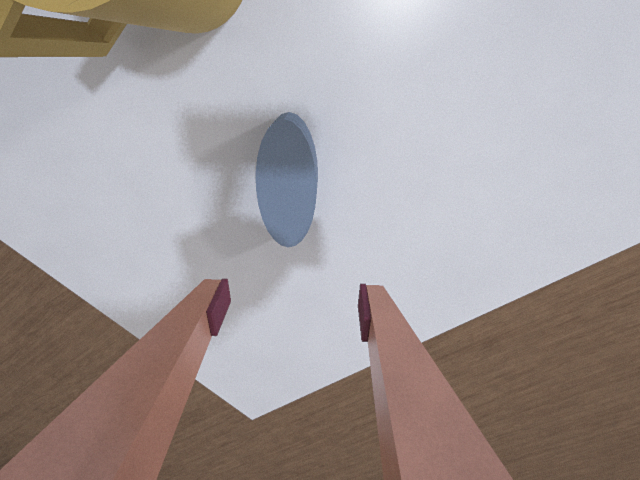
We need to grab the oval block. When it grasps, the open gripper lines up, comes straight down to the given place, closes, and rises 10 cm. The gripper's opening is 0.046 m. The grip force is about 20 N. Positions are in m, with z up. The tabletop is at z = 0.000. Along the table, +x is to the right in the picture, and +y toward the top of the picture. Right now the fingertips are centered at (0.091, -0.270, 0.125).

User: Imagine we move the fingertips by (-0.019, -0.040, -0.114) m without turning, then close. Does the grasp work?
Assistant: No.

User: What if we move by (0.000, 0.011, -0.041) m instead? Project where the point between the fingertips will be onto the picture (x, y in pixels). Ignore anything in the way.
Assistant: (301, 214)

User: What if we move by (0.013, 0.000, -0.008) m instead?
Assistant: (329, 279)

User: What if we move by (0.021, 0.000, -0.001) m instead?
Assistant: (352, 291)

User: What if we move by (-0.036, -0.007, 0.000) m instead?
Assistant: (196, 304)
